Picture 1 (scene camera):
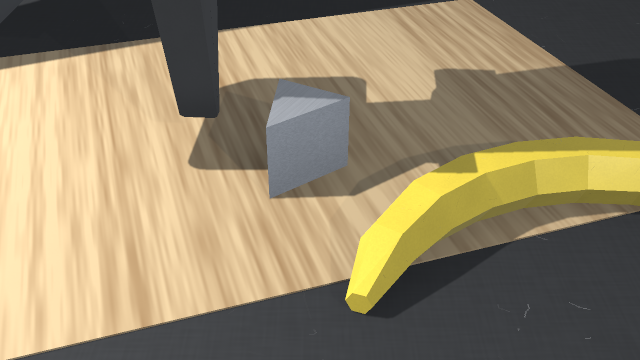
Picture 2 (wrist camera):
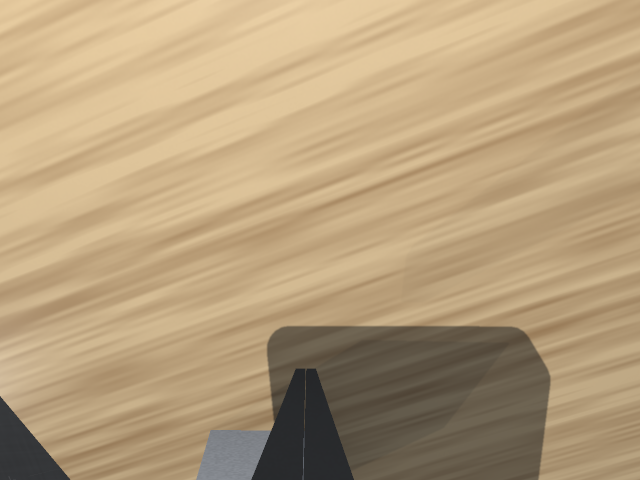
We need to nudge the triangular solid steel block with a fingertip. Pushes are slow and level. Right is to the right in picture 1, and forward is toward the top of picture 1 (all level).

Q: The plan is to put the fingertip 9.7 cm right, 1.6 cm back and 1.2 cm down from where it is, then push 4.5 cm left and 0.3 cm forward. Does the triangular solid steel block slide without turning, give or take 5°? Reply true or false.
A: false
